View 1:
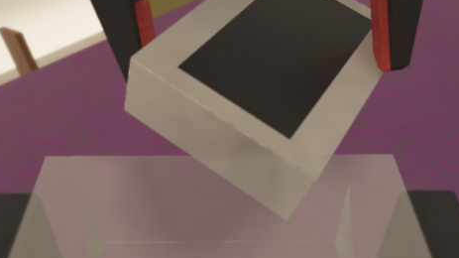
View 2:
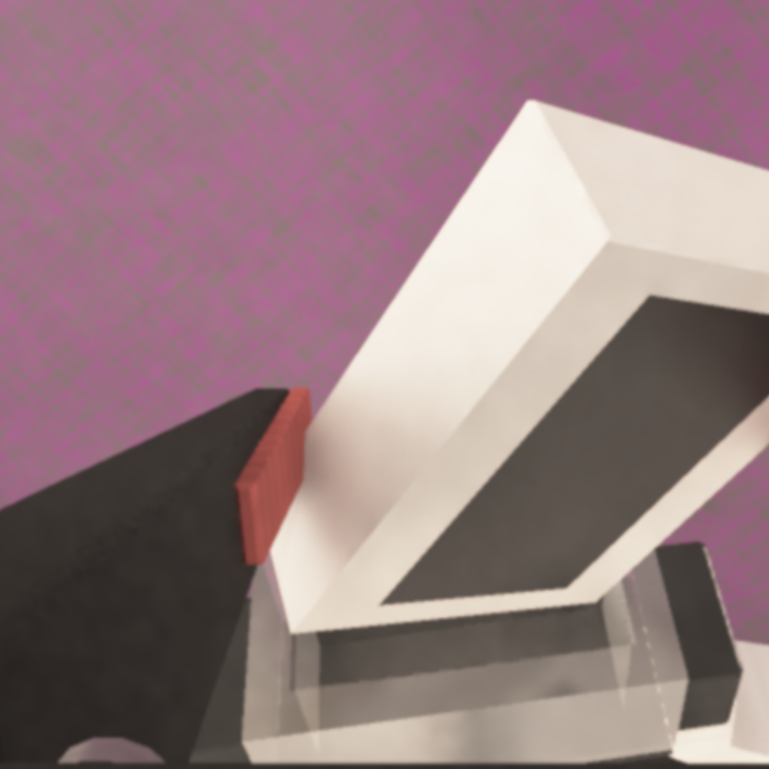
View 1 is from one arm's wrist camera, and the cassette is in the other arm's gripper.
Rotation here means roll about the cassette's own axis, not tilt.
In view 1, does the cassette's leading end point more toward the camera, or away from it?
Toward
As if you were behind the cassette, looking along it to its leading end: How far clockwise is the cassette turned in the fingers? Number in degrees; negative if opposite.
-25
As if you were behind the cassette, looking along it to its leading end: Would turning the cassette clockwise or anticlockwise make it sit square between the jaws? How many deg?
Clockwise, 25 degrees
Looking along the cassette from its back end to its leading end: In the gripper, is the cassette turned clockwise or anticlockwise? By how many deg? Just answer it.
Anticlockwise, 25 degrees
